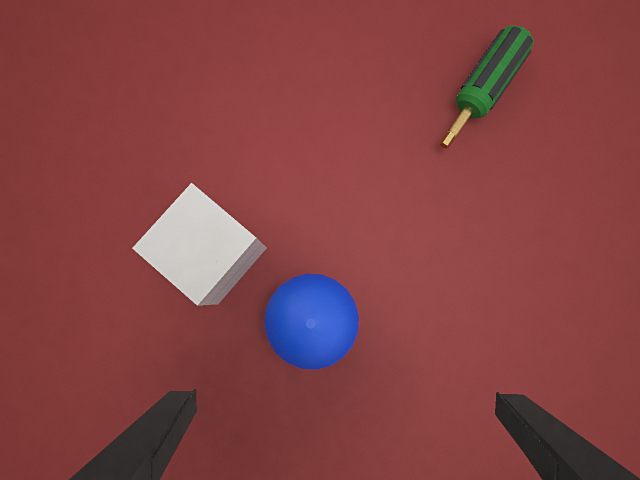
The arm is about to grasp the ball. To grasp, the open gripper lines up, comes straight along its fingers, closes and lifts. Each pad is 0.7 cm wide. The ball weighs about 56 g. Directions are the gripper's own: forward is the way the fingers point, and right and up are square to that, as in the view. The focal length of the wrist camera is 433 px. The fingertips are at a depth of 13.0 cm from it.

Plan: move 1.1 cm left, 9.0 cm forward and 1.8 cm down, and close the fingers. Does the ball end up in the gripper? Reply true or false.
false
